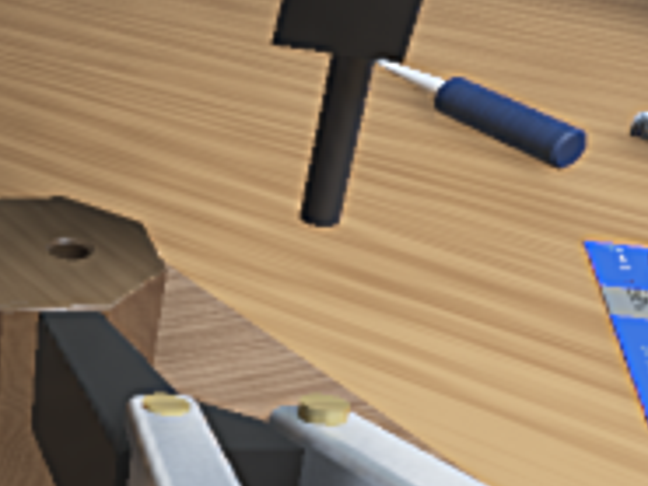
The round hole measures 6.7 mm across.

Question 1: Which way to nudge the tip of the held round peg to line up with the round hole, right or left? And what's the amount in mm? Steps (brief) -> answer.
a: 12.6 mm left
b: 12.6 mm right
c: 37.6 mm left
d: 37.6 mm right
Tip at (319, 218), round hole at (70, 248)
Gap along the axis ≈ 12.1 mm
Pushed straight in, it lands at (304, 287)
Its miss has a component of 237.1 px right
Scale that way ≈ 6.31 px/mm
Offset = 237.1 / 6.31 = 37.6 mm
Answer: c
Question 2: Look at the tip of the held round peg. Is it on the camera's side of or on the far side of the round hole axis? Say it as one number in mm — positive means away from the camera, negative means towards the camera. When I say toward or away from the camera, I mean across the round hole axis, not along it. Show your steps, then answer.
Tip at (319, 218), round hole at (70, 248)
Gap along the axis ≈ 12.1 mm
Pushed straight in, it lands at (304, 287)
Its miss has a component of 11.1 px towards the camera
Scale that way ≈ 2.85 px/mm
Offset = 11.1 / 2.85 = 3.9 mm
Answer: -3.9
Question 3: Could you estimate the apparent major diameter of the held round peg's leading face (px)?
41 px
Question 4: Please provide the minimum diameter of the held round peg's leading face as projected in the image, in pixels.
16 px
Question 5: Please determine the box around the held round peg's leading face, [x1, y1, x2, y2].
[298, 210, 340, 227]
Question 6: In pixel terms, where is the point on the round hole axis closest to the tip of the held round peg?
(76, 183)
